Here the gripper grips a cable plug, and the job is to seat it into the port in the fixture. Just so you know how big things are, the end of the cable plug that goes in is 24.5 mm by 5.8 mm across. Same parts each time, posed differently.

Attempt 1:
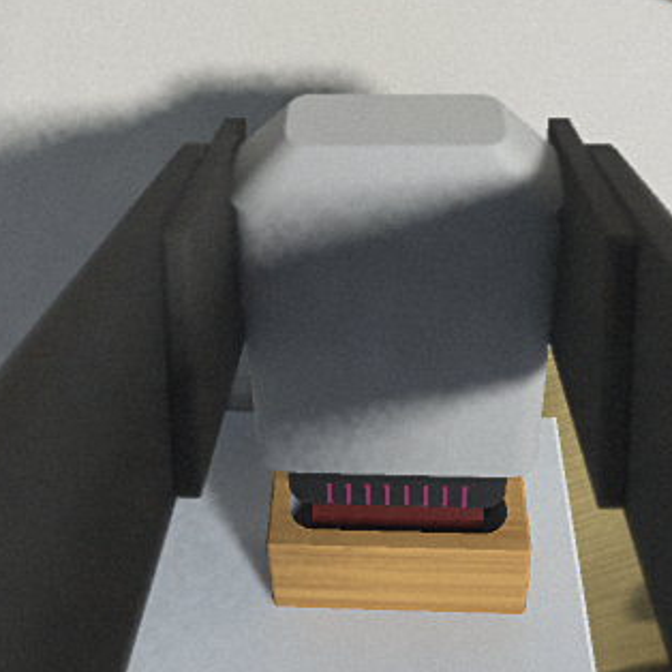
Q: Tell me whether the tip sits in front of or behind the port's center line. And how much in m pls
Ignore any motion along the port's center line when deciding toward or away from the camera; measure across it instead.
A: 0.0000 m

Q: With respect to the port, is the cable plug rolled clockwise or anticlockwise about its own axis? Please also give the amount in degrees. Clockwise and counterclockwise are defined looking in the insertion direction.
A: 0 degrees

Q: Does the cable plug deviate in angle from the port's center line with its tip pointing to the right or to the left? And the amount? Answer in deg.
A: 0 degrees

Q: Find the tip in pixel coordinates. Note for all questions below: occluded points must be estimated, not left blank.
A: [396, 484]

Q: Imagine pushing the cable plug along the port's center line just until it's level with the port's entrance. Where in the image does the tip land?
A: [396, 506]

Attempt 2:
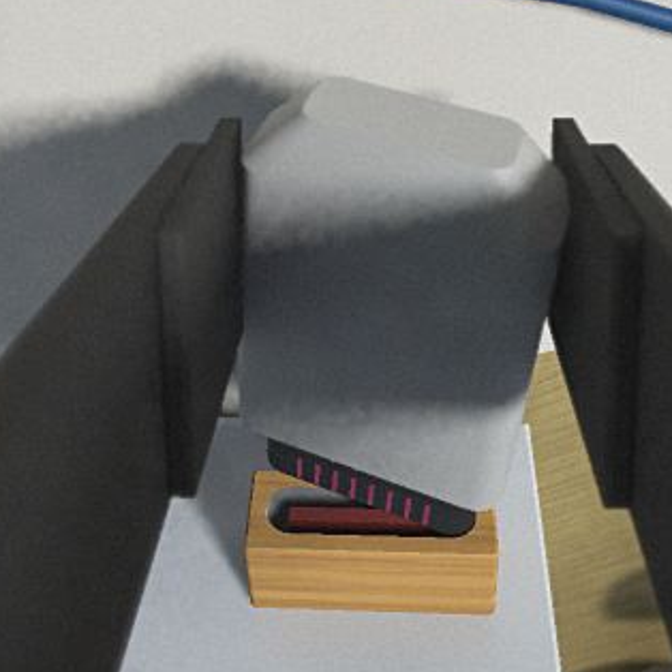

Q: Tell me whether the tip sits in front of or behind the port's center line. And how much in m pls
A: In front, 0.0022 m

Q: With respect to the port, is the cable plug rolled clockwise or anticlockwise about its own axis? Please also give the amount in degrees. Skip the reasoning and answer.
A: Clockwise, 18 degrees

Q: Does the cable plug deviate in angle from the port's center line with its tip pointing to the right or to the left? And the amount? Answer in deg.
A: Left, 5 degrees

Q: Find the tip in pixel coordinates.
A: [368, 482]

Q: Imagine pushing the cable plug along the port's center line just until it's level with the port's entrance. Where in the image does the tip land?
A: [370, 528]
